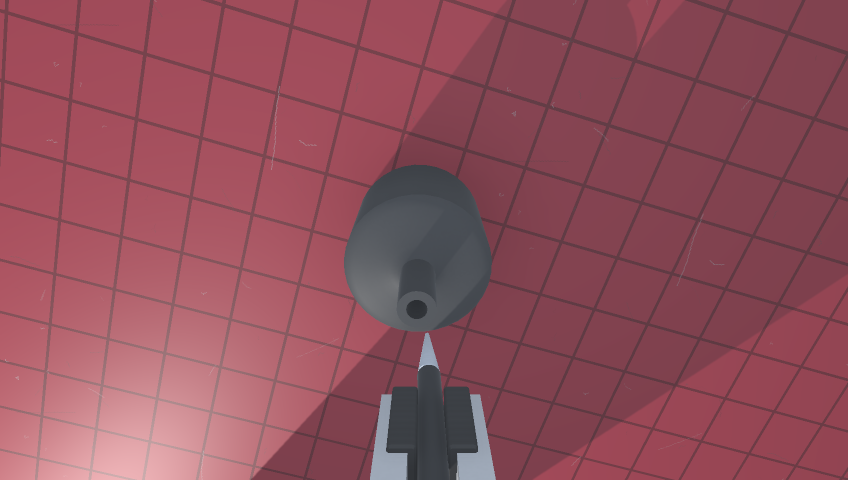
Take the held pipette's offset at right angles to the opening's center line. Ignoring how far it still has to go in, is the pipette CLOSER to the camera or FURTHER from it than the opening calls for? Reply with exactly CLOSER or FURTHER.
FURTHER
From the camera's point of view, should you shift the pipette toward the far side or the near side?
The near side
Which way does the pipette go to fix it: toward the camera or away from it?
Toward the camera, 8.0 mm.
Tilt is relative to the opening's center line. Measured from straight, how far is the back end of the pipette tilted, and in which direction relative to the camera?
5°, toward the camera
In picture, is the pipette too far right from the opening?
Yes
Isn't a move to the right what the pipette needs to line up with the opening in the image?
No
